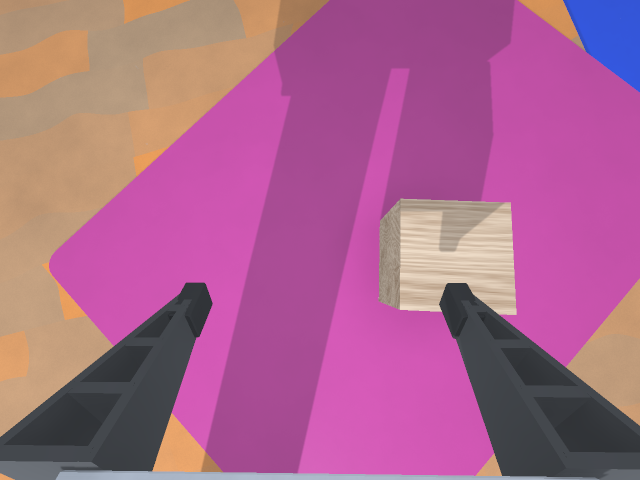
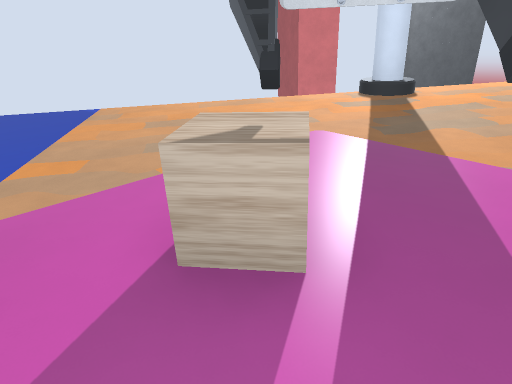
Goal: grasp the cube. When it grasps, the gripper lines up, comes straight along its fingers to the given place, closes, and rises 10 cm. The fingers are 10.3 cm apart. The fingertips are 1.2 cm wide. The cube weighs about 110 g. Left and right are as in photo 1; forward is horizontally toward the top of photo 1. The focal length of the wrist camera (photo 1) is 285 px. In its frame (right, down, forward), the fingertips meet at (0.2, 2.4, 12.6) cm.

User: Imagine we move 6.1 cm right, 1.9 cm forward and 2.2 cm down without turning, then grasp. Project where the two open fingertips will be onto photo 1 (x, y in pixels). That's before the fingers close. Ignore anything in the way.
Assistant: (343, 255) and (541, 255)

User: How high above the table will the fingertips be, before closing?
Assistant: 5.1 cm

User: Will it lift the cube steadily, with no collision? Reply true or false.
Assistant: true

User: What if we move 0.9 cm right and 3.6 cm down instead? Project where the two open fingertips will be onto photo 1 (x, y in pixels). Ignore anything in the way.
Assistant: (250, 290) and (432, 291)

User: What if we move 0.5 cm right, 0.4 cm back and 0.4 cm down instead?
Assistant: (223, 301) and (450, 301)

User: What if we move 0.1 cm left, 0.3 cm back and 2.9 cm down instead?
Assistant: (228, 297) and (418, 297)

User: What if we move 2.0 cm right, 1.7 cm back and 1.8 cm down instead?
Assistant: (261, 327) and (469, 328)

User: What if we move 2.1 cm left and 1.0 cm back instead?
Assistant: (162, 315) and (396, 316)

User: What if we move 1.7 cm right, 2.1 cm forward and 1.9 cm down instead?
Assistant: (258, 251) and (457, 251)

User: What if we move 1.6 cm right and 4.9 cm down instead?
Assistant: (267, 289) and (435, 290)

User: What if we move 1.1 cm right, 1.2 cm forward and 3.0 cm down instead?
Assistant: (251, 268) and (438, 268)
